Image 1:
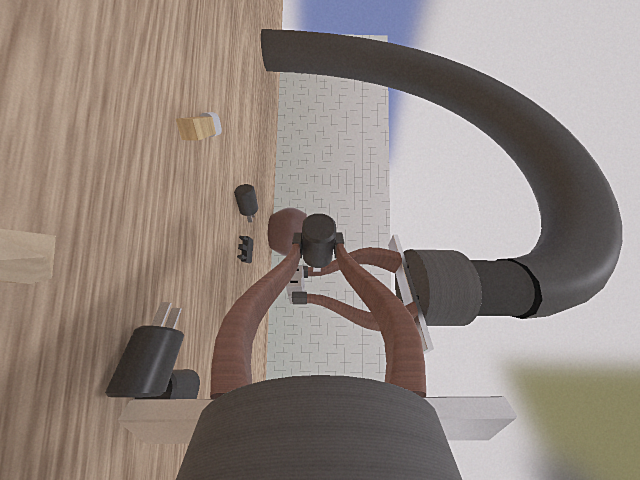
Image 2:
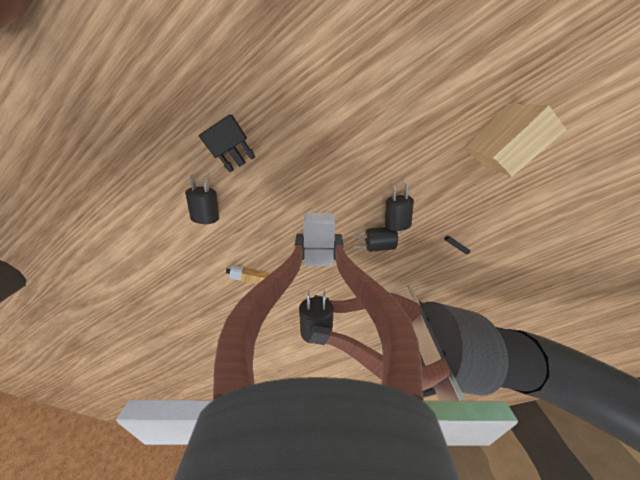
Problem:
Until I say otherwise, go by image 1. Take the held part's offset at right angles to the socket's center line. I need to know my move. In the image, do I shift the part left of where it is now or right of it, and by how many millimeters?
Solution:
Left of it, 21.2 mm
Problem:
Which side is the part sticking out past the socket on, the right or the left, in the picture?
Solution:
right
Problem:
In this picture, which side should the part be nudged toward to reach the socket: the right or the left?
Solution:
It should be nudged toward the left.
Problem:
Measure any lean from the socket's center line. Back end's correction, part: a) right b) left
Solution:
b
